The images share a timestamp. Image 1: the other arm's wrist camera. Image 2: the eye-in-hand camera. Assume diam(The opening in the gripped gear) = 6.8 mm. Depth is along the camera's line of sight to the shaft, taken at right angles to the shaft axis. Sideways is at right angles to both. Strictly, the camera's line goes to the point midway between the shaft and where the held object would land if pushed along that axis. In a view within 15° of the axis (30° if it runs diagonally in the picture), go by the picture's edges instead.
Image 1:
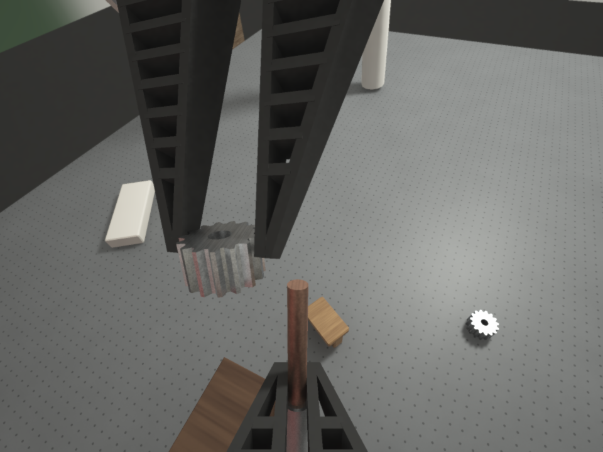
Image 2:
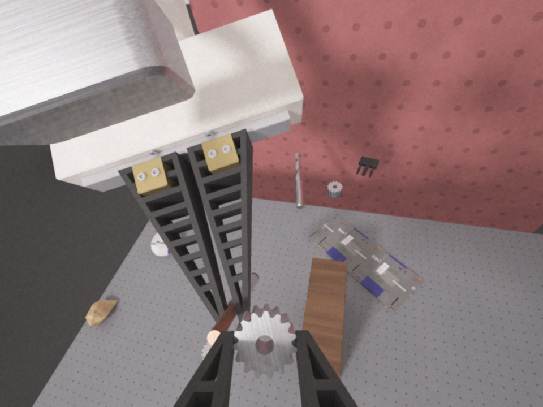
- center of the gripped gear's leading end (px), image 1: (226, 275)
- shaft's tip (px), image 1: (297, 284)
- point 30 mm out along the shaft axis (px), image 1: (298, 181)
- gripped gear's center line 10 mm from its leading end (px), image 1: (221, 244)
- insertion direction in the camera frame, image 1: [0.00, 0.95, 0.32]
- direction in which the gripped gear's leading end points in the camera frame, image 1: [0.06, 0.94, 0.34]
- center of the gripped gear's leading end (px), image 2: (265, 332)
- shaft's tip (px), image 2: (214, 338)
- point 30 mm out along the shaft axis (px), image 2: (189, 376)
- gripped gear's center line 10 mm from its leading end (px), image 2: (264, 341)
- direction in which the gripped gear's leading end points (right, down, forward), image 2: [0.01, 0.13, 0.99]
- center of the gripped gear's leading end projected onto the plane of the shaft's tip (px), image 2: (265, 332)
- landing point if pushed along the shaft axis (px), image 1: (226, 278)
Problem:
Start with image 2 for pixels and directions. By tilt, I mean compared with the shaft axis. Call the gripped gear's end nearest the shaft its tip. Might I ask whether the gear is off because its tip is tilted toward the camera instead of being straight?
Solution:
No
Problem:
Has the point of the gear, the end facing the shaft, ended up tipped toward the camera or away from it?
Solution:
Away from it
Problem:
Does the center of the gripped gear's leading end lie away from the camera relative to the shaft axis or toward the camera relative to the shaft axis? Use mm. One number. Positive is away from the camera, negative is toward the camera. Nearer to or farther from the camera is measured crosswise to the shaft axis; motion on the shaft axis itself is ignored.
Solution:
-11.3
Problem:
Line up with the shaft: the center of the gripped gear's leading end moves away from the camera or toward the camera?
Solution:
away
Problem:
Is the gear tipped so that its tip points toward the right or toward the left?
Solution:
Its tip points toward the left.
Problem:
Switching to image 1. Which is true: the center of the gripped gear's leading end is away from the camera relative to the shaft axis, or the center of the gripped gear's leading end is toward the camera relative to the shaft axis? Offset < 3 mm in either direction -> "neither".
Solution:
away
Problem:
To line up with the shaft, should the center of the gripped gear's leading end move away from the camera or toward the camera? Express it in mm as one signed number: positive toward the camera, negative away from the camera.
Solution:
+6.3
